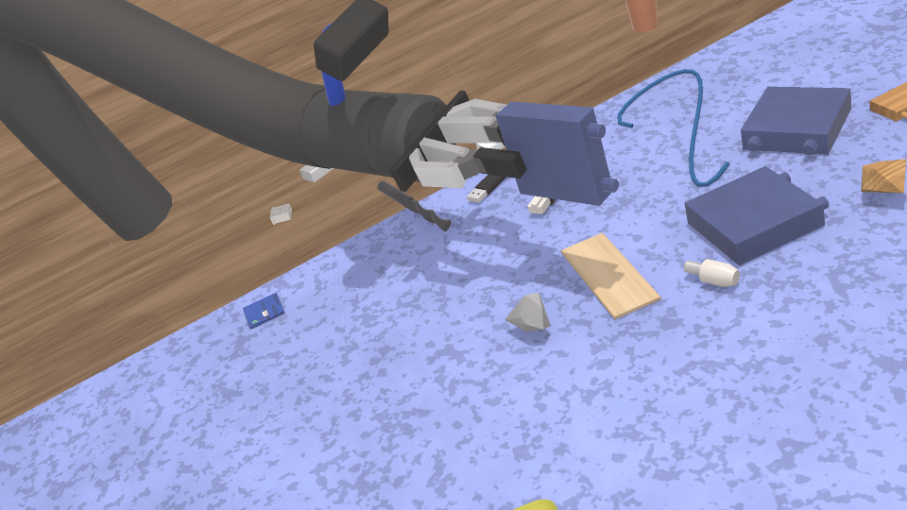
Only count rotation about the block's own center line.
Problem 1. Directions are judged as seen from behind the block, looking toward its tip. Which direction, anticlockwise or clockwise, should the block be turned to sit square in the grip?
Clockwise
